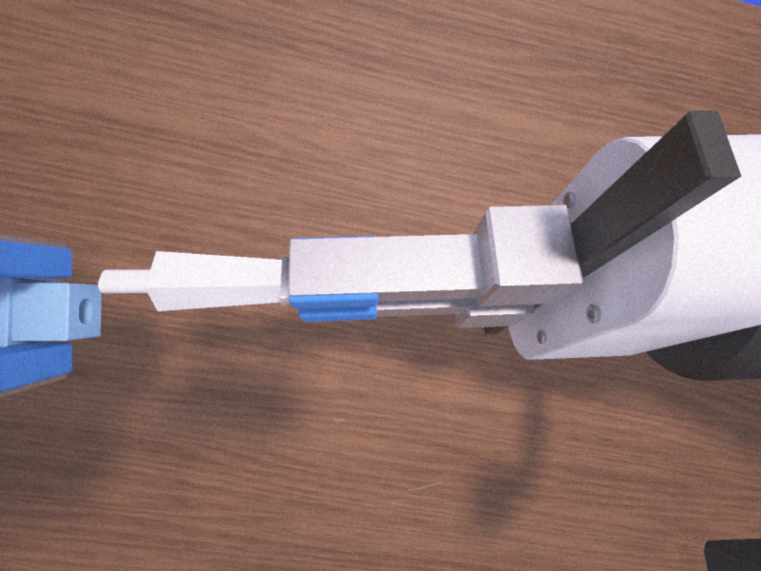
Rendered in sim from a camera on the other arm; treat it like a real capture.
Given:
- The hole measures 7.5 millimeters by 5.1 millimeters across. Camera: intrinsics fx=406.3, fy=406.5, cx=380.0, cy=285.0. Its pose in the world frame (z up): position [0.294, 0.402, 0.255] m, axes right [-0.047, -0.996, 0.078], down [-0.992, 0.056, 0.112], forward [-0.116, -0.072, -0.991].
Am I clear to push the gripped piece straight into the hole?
No. Swing the gripped piece's rear end 10° nearer to the camera, pivoting on its tip. Twist it 36° anticlockwise, as seen from its rear end. Shift the gripped piece 0.0086 m toward the bottom of the picture. Then guide it straight in.

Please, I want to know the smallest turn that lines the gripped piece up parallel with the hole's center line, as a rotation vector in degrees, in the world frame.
[-10, 1, 1]

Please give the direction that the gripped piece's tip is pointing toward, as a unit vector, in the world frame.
[0.06, 0.99, 0.08]

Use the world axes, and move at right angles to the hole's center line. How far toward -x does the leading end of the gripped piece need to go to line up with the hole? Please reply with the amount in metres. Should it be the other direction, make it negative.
0.0085

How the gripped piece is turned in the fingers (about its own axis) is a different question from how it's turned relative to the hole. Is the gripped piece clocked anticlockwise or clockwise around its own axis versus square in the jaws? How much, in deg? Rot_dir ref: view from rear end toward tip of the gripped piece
Clockwise, 20°
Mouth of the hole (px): x=85, y=311
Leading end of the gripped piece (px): x=103, y=281
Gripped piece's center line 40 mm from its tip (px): x=247, y=281
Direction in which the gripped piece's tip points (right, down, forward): [-0.99, 0.00, -0.16]
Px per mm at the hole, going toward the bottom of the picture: 3.5
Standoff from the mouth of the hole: 0.0054 m
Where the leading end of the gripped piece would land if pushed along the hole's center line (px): x=85, y=281
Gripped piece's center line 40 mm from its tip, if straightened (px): x=241, y=281
